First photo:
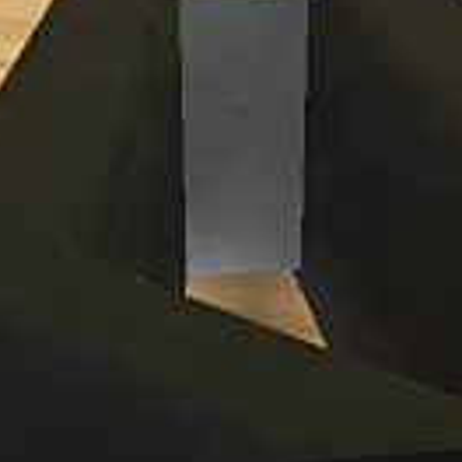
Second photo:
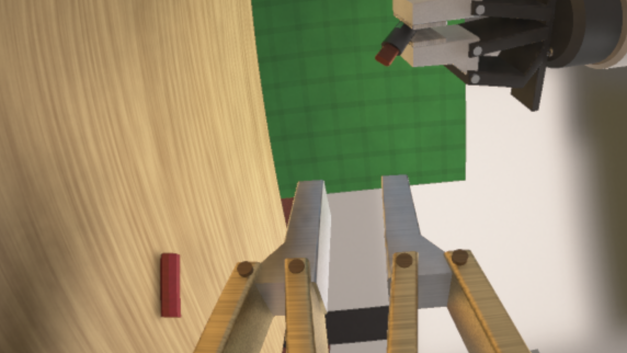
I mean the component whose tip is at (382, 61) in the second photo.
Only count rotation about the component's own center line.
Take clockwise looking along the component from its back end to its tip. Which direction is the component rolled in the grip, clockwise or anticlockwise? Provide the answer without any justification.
Anticlockwise

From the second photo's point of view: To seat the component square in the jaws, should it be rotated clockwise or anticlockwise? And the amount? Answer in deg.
Anticlockwise, 30 degrees

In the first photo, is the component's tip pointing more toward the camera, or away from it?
Away

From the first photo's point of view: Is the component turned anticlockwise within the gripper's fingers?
Yes
